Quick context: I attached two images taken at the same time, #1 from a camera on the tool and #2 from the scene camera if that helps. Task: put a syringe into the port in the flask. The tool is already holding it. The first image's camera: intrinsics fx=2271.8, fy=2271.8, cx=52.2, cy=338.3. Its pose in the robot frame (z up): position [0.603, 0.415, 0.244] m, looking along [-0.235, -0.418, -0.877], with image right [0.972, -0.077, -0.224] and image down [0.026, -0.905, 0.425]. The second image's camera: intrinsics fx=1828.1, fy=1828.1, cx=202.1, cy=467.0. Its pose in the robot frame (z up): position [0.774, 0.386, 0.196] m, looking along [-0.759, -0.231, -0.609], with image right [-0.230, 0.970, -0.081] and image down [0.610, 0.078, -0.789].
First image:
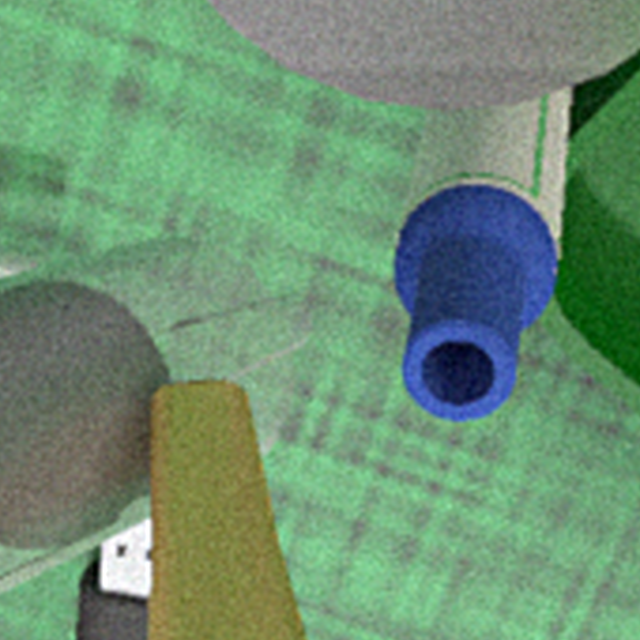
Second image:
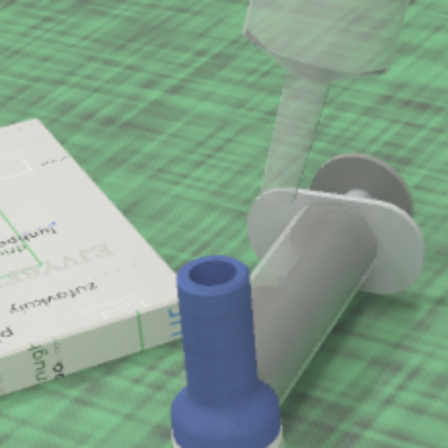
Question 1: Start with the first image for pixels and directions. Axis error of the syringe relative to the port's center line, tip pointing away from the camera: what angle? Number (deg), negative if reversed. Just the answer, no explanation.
11
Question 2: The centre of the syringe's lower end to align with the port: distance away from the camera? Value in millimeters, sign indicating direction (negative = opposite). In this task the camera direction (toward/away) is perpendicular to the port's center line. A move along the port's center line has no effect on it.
2.4
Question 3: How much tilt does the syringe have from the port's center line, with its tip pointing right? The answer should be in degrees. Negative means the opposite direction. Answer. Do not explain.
19
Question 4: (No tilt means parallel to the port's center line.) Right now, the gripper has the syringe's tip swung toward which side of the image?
Right
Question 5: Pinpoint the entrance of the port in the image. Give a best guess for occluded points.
(458,373)
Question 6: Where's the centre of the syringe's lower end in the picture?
(285,322)
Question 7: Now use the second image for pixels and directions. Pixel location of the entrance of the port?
(212,273)
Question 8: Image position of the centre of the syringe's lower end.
(277,198)
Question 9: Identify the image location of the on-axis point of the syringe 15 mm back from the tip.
(308,81)
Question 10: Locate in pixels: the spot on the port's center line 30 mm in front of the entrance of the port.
(191,40)
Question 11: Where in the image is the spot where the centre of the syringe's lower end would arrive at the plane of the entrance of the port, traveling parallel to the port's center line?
(278,220)
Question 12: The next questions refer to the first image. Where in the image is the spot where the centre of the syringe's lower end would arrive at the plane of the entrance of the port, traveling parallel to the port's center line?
(291,306)
